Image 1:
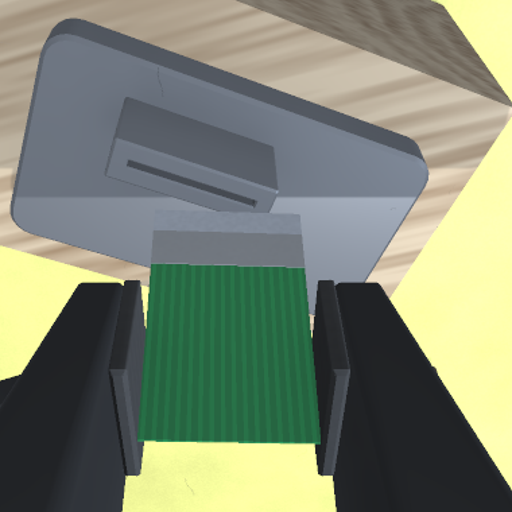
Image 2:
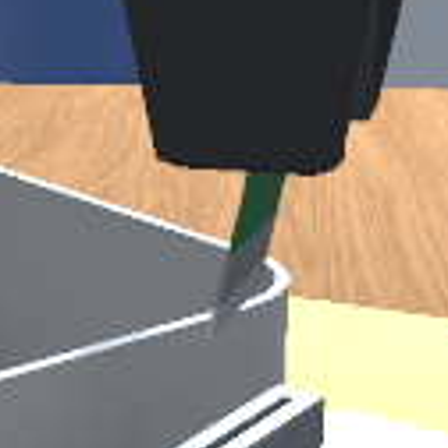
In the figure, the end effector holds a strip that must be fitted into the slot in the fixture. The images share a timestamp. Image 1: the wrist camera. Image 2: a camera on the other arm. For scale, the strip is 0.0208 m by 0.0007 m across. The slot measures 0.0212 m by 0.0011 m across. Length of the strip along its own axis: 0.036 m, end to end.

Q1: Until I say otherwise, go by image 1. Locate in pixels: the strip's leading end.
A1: [227, 213]
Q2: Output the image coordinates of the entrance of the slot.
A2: [192, 184]
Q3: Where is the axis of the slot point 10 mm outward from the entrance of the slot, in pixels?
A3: [189, 219]
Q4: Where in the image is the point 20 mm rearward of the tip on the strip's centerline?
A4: [228, 326]
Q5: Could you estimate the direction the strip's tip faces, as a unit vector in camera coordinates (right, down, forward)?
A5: [-0.01, -0.80, 0.60]
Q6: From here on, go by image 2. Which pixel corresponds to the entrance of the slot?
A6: [241, 428]
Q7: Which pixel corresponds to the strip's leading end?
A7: [233, 311]
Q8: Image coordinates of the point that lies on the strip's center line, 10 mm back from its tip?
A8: [253, 231]
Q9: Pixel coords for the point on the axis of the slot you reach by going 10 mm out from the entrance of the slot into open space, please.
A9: [243, 347]
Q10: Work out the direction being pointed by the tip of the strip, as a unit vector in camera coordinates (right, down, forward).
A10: [-0.21, 0.88, 0.42]
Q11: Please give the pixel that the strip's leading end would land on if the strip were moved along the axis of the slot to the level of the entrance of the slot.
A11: [231, 406]
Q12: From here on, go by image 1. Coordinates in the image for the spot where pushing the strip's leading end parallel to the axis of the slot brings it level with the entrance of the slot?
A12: [227, 170]
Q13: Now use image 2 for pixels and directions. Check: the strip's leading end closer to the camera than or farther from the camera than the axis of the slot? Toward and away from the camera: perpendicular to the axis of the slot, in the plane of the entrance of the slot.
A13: farther
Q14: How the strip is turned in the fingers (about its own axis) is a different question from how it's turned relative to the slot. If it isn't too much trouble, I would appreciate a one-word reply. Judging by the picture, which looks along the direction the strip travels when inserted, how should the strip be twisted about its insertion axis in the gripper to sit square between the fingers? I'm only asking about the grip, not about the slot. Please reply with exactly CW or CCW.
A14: CCW
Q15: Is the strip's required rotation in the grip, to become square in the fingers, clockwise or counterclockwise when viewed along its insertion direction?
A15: Counterclockwise
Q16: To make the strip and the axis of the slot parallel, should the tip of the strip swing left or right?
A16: right
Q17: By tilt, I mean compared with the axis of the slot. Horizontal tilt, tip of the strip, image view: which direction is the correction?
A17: Right
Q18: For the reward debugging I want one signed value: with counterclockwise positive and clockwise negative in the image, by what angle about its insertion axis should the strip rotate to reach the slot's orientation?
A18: -17.4°
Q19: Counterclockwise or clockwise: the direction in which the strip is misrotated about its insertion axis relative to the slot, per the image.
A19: counterclockwise
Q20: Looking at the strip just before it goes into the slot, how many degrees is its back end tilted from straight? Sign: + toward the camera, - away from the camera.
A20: +2.1°
